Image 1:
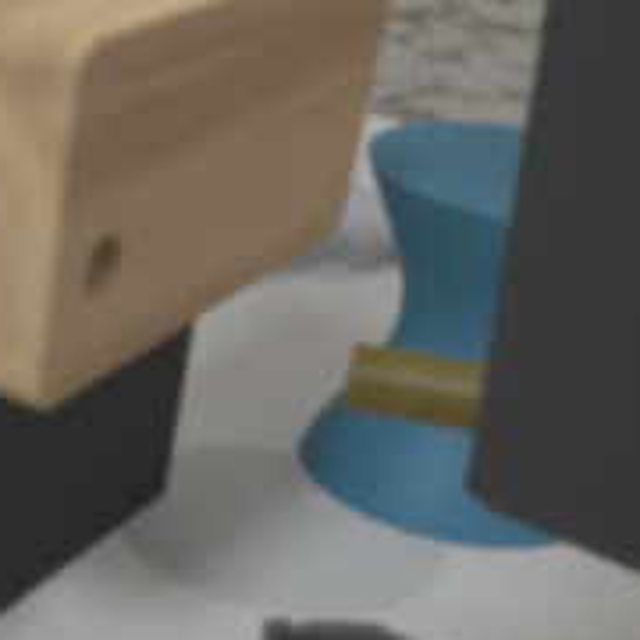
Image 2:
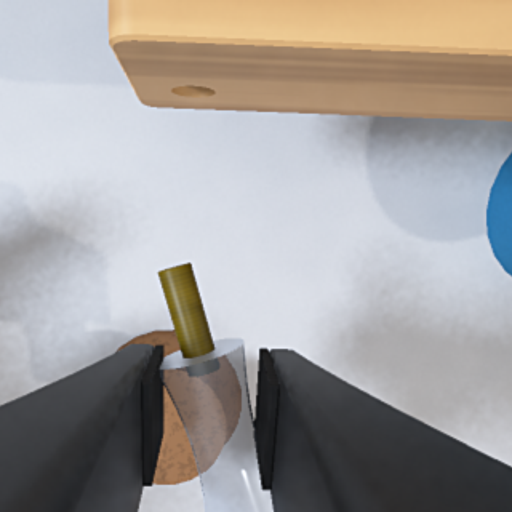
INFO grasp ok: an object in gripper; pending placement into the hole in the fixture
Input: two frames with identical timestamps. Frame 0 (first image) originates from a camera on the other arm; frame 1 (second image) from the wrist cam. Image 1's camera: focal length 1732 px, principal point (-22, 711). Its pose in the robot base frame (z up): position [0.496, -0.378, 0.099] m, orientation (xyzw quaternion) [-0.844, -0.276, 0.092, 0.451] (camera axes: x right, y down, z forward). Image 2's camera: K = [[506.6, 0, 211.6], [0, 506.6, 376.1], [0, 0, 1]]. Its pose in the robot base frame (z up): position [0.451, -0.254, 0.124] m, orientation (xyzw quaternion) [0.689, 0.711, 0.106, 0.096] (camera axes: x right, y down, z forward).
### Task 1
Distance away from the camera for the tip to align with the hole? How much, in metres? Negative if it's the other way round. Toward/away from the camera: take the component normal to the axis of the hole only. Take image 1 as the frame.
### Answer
0.0018
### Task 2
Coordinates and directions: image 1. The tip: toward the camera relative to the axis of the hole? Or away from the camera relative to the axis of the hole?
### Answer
Toward
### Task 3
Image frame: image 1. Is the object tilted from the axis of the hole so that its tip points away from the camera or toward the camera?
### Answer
Toward
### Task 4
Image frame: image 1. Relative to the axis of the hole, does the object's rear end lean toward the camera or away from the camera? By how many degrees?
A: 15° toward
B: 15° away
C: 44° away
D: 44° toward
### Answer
B
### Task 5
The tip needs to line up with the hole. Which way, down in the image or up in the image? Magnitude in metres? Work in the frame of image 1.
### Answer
0.0019 m up
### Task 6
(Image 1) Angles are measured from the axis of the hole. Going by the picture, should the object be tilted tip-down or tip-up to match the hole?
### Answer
tip-up
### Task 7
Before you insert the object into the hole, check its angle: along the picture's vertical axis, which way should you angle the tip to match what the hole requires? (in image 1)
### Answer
Up
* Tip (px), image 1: (348, 375)
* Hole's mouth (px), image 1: (102, 268)
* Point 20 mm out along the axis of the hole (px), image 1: (327, 341)
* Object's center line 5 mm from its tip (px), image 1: (415, 387)
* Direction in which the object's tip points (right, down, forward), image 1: [-0.96, -0.21, 0.19]
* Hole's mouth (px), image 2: (193, 91)
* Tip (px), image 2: (174, 266)
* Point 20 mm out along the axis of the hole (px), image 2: (190, 247)
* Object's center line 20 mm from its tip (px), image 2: (210, 392)
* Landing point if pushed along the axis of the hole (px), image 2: (176, 93)
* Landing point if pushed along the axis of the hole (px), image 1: (86, 288)
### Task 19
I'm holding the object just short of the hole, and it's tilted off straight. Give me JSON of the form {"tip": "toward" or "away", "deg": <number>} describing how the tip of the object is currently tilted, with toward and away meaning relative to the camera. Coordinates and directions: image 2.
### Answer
{"tip": "away", "deg": 2}
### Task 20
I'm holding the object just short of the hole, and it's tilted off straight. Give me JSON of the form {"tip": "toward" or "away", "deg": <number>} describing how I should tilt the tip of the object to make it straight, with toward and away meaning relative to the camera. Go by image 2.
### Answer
{"tip": "toward", "deg": 2}
